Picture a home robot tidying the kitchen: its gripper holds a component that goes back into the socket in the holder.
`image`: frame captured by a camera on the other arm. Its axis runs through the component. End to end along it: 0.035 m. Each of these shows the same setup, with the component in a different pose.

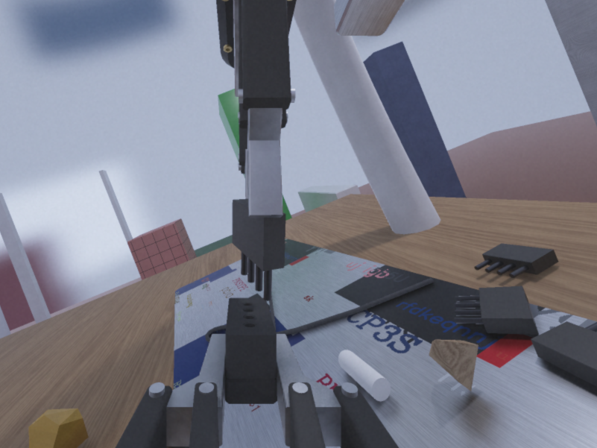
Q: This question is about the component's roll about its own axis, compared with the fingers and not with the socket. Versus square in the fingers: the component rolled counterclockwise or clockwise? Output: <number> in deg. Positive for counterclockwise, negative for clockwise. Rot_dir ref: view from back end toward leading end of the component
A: 22
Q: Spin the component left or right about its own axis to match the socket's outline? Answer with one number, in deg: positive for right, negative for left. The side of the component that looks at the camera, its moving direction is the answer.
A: -21
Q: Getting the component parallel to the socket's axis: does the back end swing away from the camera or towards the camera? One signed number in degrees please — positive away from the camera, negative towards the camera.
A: 12
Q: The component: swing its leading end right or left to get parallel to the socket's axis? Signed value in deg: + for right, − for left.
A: 1
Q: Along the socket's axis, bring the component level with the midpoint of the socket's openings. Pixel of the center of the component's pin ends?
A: (255, 313)
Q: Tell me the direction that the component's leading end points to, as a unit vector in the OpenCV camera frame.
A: [-0.01, 0.99, 0.12]

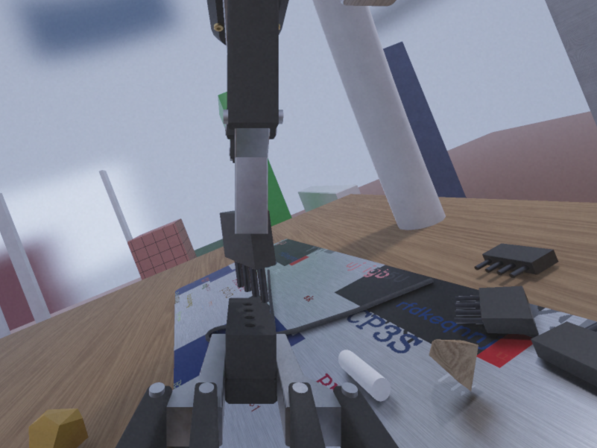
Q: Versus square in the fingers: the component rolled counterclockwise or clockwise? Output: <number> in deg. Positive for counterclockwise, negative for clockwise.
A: 22
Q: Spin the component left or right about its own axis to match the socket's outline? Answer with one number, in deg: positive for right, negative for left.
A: -23
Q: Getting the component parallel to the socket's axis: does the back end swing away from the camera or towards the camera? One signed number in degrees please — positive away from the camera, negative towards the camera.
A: 3
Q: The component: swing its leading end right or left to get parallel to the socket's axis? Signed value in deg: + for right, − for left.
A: -7
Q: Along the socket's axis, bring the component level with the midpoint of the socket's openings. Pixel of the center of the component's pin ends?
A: (252, 314)
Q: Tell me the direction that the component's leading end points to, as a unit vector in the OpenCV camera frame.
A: [0.13, 0.99, -0.05]
